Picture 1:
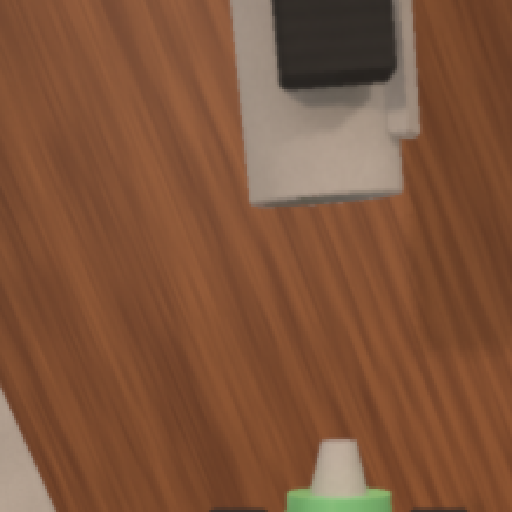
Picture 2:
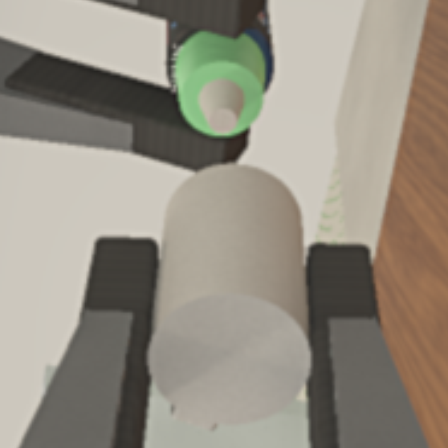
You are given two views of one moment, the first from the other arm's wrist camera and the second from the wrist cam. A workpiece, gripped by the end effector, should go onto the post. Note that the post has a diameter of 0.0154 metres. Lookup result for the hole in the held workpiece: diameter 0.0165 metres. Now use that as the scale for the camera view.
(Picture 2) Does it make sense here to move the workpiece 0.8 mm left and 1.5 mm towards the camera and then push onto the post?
Not yet. That move goes the wrong way. Tilt the workpiece's back end 2.4° right and 5.1° away from the camera, pivoting on its leading end. Shift the workpiece 0.8 mm left and 1.5 mm away from the camera. Then guide it straight on.
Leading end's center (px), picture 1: (326, 199)
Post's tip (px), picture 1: (338, 440)
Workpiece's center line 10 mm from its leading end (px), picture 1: (320, 117)
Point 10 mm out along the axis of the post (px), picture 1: (338, 364)
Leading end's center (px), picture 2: (233, 224)
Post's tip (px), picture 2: (222, 121)
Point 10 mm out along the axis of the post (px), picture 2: (224, 154)
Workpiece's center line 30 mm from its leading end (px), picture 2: (229, 350)
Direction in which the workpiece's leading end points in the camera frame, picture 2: [0.00, -0.58, 0.81]
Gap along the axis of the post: 30.7 mm
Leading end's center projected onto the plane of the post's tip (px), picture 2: (227, 113)
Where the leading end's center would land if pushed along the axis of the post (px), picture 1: (327, 440)
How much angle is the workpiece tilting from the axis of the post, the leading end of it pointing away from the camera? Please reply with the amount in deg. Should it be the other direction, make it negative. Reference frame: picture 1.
3.1
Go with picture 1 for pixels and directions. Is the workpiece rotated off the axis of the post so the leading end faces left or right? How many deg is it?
Right, 4.8°
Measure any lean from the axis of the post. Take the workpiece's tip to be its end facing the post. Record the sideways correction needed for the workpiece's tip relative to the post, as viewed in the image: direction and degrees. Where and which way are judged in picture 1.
Left, 4.8°
